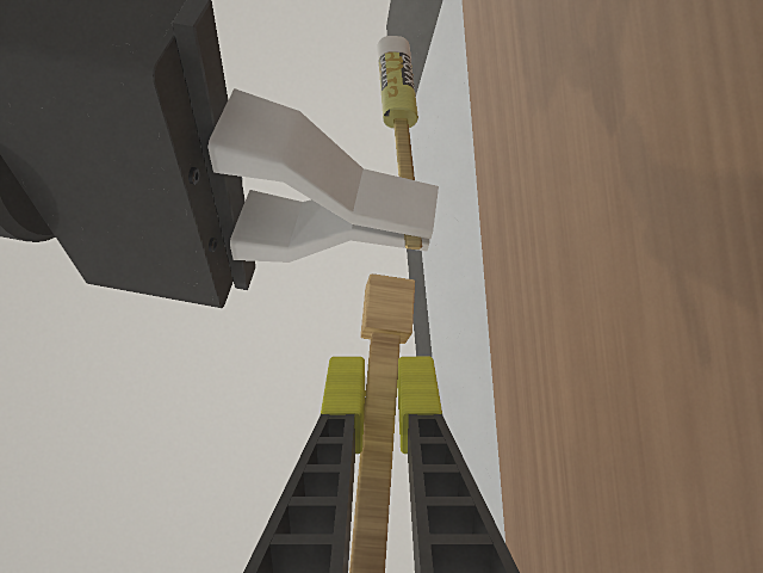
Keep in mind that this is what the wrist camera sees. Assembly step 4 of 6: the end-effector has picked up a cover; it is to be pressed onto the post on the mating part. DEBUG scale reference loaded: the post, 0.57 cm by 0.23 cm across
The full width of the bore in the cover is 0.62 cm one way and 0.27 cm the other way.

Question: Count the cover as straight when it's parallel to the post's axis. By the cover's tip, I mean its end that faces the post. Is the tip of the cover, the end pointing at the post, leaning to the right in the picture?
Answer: Yes

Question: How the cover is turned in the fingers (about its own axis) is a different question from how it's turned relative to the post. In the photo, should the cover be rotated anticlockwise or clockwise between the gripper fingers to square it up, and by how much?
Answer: It should be rotated 9.7° anticlockwise between the fingers.

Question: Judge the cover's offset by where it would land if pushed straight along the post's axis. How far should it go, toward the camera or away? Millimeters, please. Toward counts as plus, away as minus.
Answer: +1.6 mm

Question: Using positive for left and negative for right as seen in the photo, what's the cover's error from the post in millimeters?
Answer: +8.6 mm

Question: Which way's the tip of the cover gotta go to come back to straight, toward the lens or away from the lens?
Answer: Away

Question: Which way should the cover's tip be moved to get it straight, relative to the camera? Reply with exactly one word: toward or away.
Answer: away

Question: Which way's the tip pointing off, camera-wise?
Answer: Toward the camera.

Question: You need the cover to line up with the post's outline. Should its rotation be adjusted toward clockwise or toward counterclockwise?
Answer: It should be adjusted toward counterclockwise.

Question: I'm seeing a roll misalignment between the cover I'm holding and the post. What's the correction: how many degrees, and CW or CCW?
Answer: 4.0° CCW

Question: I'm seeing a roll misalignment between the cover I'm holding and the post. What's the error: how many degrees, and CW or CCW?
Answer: 4.0° CW
